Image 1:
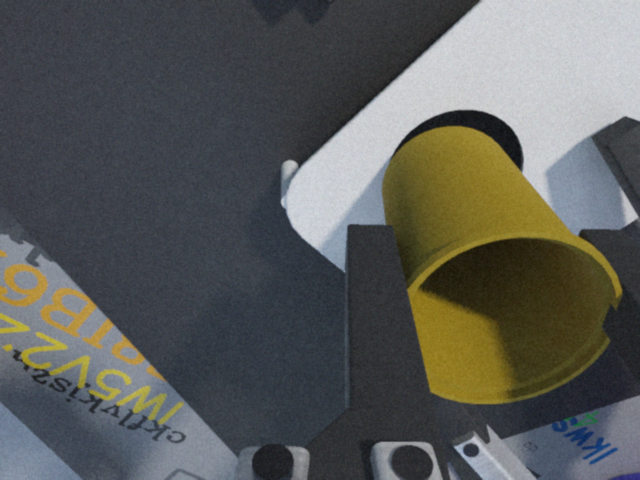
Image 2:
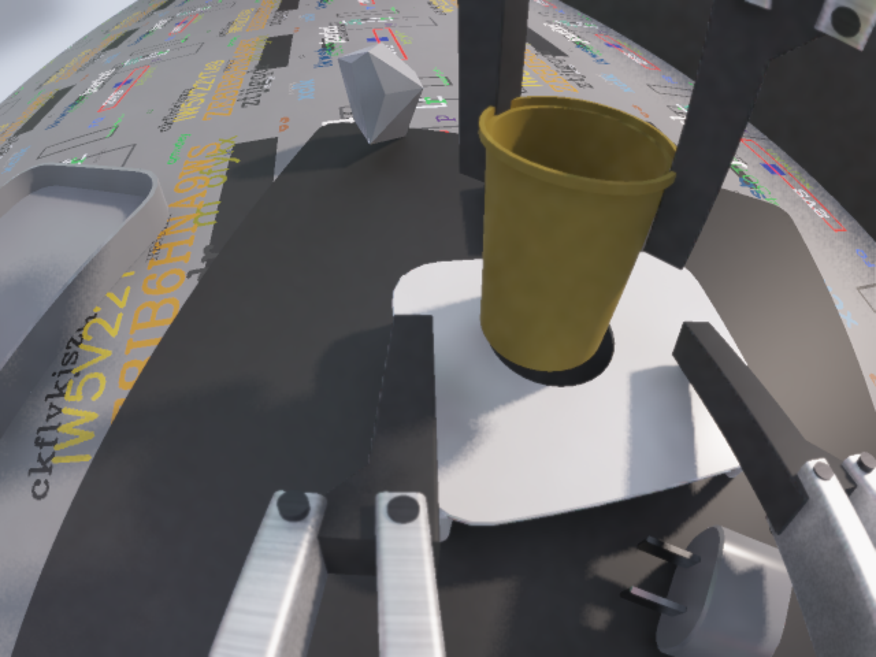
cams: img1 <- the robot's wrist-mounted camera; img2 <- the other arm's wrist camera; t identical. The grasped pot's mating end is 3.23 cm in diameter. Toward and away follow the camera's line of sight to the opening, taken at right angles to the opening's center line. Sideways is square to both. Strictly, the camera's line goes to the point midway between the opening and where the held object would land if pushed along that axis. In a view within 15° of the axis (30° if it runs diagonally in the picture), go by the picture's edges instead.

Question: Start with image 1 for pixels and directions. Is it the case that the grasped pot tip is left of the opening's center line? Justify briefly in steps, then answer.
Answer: Tip at x=445, y=186, opening at x=454, y=175
Gap along the axis ≈ 3.0 mm
Pushed straight in, it lands at x=442, y=181
Its miss has a component of 13.3 px left
Scale that way ≈ 4.02 px/mm
Offset = 13.3 / 4.02 = 3.3 mm
Answer: yes

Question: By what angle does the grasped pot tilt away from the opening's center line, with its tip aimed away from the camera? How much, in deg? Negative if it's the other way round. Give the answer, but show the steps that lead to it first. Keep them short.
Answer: If it were straight, the grasped pot would be seen about 33° from end-on
It's seen about 30° from end-on
Its back end leans 33 - 30 = 3° closer to the camera, so its tip points farther from the camera
Answer: +3
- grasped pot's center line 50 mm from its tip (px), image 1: x=501, y=317
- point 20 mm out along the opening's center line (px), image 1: x=477, y=216
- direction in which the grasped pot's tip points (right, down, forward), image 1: [-0.01, -0.55, 0.84]
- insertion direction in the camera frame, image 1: [-0.06, -0.56, 0.83]
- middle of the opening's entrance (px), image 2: x=551, y=330
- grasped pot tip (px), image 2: x=541, y=321
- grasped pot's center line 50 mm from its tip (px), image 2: x=580, y=144
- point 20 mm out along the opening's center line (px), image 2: x=569, y=275
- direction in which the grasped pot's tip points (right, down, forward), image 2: [0.00, 0.67, 0.74]
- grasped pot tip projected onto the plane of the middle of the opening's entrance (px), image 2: x=539, y=329

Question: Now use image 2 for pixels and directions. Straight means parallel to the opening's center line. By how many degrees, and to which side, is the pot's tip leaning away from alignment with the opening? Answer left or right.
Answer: 2 degrees, right

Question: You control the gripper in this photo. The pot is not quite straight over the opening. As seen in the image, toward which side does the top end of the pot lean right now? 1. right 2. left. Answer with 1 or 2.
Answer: 2
